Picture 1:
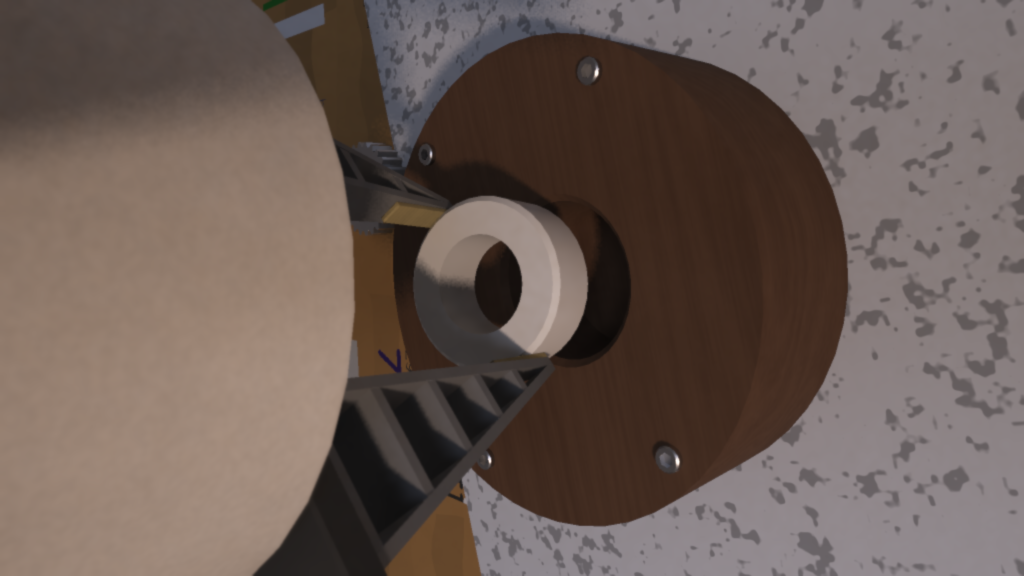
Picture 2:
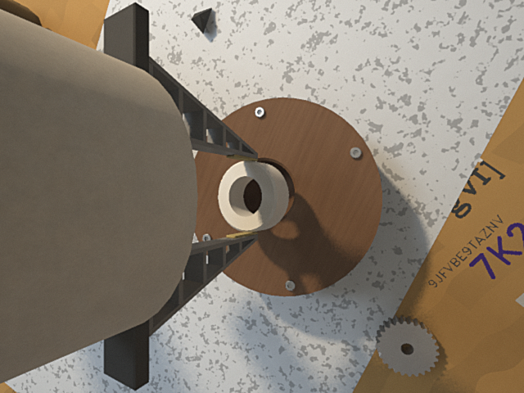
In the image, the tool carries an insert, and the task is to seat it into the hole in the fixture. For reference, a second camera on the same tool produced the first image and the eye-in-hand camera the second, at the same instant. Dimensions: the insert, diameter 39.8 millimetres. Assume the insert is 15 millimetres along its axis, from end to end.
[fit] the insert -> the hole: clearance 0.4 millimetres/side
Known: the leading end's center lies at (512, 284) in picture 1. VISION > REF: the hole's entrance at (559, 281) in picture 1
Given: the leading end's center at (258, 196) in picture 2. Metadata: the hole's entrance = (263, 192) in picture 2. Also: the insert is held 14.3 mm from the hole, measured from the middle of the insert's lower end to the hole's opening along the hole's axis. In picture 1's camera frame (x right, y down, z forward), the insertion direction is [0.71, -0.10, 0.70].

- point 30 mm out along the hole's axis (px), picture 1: (470, 294)
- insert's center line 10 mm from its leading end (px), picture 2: (249, 196)
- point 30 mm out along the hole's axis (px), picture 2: (247, 194)
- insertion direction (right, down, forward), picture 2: [0.28, -0.06, 0.96]
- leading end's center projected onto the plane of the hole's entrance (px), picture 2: (265, 195)
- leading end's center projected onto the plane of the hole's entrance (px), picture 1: (552, 278)
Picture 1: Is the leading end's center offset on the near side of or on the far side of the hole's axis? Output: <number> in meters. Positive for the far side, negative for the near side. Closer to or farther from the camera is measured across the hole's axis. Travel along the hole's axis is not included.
0.0023
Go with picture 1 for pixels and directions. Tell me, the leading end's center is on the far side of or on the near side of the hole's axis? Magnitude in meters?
far side, 0.0023 m
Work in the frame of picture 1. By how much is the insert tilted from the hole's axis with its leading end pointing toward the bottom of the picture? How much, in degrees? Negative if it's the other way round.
4
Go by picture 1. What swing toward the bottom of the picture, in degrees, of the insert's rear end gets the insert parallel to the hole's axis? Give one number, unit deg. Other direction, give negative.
4
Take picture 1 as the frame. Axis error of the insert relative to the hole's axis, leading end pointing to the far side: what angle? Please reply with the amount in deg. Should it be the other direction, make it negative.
15
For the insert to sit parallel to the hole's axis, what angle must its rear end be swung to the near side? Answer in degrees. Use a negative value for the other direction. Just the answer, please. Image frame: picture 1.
-15
